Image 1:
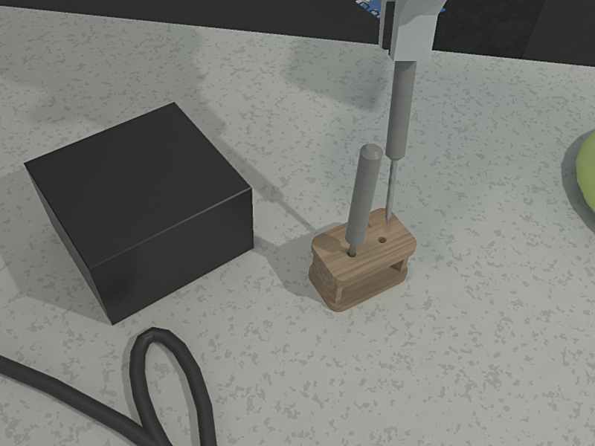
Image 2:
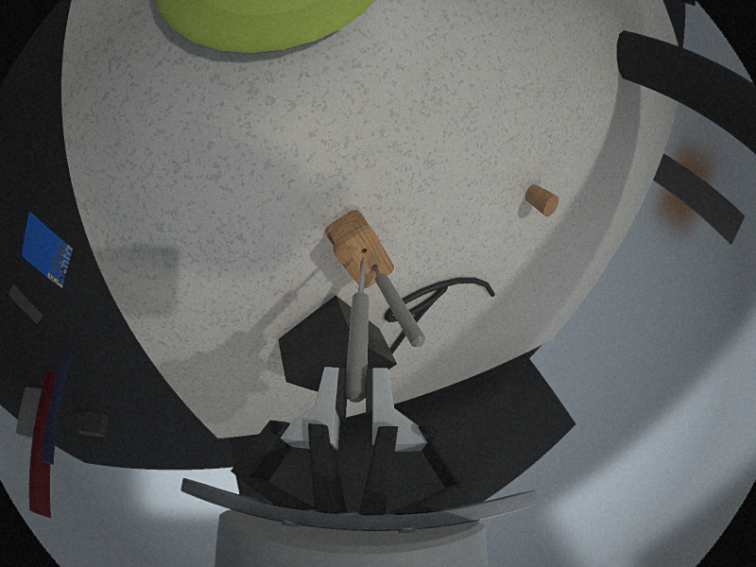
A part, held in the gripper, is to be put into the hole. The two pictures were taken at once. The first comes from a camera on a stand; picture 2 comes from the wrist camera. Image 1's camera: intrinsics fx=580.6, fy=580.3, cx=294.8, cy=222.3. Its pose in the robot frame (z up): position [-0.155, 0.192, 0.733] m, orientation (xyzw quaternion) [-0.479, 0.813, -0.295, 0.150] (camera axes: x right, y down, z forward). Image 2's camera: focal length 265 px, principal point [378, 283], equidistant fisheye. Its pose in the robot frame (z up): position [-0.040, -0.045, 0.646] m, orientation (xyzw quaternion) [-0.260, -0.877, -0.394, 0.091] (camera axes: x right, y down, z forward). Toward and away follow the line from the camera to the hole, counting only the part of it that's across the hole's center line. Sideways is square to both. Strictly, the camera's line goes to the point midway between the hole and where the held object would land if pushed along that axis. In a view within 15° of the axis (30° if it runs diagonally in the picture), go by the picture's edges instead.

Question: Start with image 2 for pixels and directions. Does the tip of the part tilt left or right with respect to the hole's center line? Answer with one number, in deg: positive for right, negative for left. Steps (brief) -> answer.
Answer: Tip at [363, 257]
50 mm back along its center line: [359, 320]
If it were straight, that would be at [396, 316]
The difference has a component of 33.8 px left
At about 2.05 px/mm, that's 33.8 / 2.05 = 16.5 mm
Its back end leans asin(16.5 / 50) = 19° that way, so its tip points right
So: 19
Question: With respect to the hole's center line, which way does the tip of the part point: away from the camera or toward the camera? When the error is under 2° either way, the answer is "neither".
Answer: Away
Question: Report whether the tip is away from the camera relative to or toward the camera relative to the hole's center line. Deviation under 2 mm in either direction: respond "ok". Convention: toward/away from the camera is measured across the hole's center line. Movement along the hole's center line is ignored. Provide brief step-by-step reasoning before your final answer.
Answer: Image 2: tip at [363, 257], hole at [364, 251]
Image 1: tip at [386, 223], hole at [382, 239]
Let g be the gap along the axis, d the offset away from image 2's camera, and s the offset to the right in image 2
s ≈ -2.5 mm
In image 2 it looks 3.0 mm out along the axis: 0.65 g + 0.76 d + 0.01 s = 3.0
In image 1 it looks 7.9 mm out along the axis: 0.62 g - 0.54 d - 0.57 s = 7.9
Solving: g = 8.0 mm, d = -2.8 mm
So: Toward
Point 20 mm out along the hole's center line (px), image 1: [389, 212]
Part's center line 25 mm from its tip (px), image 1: [392, 174]
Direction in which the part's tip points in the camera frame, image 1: [-0.02, 0.86, 0.50]
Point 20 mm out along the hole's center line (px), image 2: [375, 270]
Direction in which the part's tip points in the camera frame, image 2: [0.00, -0.68, 0.74]
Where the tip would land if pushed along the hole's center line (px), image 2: [359, 250]
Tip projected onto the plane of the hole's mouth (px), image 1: [384, 233]
